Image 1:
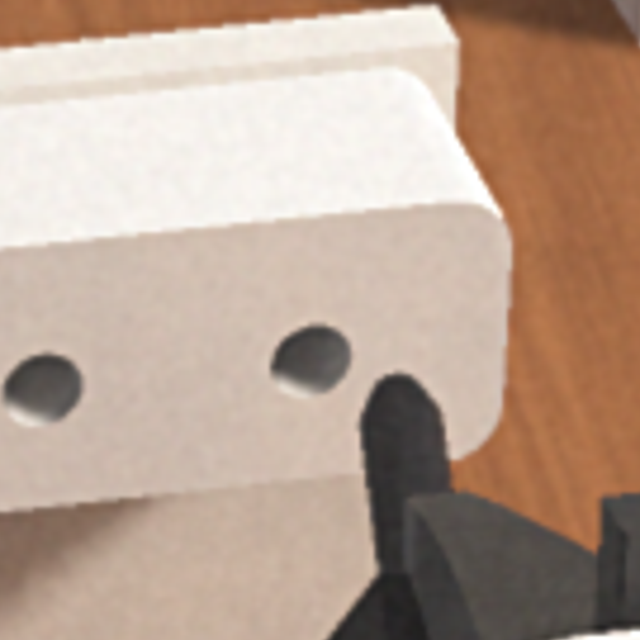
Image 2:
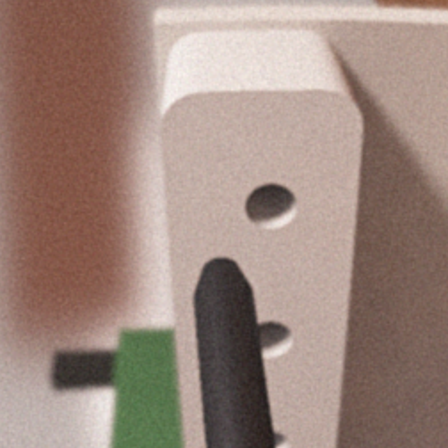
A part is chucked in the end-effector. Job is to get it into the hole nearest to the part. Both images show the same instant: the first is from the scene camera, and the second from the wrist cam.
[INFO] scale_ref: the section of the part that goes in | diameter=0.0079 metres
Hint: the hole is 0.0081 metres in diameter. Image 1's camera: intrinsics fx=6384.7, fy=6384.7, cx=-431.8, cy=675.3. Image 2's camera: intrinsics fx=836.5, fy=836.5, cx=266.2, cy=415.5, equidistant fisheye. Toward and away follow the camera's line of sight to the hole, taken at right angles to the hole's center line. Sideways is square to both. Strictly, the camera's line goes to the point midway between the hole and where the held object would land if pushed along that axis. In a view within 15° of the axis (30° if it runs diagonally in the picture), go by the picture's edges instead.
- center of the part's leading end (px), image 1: (397, 395)
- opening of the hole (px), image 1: (311, 361)
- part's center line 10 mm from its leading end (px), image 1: (405, 455)
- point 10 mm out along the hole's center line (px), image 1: (338, 413)
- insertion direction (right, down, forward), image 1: [-0.16, -0.54, 0.83]
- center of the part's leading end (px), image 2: (220, 270)
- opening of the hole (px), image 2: (270, 206)
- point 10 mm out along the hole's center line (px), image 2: (275, 240)
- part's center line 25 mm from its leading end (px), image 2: (238, 426)
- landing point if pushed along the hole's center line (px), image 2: (218, 193)
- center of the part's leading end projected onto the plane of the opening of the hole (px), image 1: (339, 286)

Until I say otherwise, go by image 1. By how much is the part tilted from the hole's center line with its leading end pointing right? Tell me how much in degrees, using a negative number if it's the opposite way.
+11

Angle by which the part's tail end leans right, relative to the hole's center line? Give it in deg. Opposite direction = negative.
-11

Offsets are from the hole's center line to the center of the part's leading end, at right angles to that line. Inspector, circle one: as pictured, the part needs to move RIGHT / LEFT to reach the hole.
Left

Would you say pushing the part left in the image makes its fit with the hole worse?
No

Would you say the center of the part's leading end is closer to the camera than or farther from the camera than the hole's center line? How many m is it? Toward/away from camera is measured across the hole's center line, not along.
closer, 0.0062 m

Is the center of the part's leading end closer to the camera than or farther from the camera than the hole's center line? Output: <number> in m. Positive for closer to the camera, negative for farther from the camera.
+0.0062

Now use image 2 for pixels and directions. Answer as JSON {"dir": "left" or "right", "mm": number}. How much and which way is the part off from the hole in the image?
{"dir": "left", "mm": 7.9}
